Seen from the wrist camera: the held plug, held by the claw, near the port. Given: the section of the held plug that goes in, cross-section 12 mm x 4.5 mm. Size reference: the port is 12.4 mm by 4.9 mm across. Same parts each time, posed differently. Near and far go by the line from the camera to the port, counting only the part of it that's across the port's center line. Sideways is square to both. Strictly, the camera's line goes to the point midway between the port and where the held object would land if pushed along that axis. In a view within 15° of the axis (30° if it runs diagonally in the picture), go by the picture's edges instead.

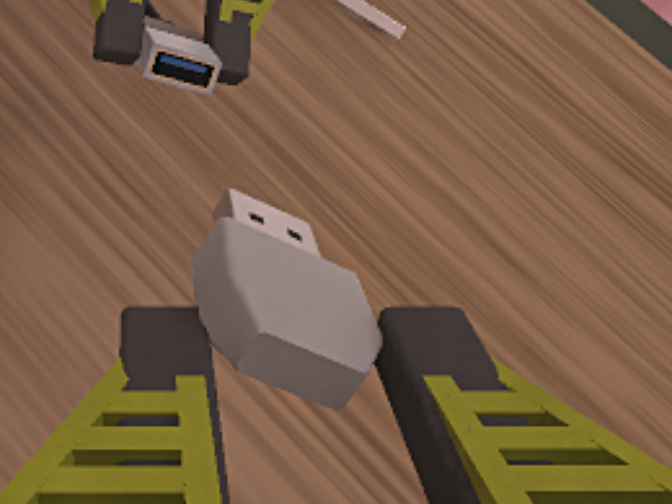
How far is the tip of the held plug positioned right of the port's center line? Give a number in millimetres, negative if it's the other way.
-1.8

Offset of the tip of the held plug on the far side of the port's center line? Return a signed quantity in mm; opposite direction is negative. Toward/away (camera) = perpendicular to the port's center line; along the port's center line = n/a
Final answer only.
-3.0

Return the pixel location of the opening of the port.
(183, 69)

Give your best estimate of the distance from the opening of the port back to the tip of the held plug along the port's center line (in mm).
68.3 mm

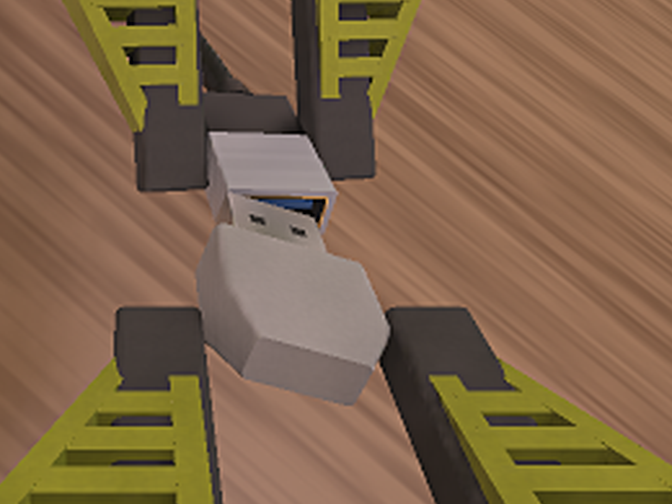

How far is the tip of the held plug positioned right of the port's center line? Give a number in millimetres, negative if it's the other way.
-1.8

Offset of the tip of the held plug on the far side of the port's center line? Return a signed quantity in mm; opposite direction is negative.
-1.1

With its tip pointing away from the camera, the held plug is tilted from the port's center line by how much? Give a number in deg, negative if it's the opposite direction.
13

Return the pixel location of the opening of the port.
(277, 212)

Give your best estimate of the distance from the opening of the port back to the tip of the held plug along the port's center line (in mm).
1.5 mm

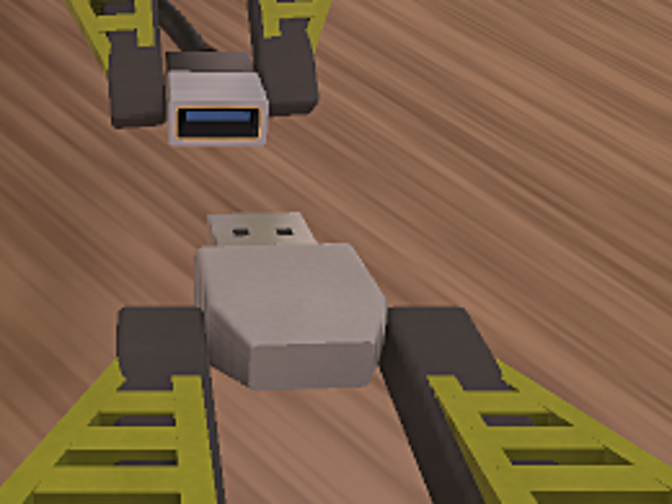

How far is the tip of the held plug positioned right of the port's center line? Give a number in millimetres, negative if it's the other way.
1.4

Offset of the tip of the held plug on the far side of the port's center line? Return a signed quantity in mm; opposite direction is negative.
5.5

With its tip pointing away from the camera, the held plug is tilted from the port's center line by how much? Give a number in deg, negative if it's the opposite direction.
3

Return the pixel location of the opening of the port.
(218, 123)

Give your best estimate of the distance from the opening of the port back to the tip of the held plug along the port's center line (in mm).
23.2 mm

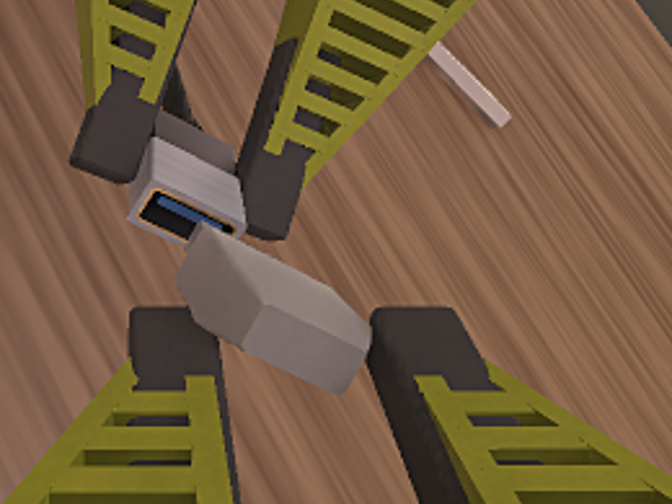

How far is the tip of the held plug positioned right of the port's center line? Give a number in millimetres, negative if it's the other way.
5.3

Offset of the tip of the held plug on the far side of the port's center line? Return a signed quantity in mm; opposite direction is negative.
2.3

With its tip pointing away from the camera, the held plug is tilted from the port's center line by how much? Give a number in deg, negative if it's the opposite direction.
15

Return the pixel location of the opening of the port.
(187, 222)

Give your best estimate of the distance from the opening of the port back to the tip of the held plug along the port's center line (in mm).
4.9 mm
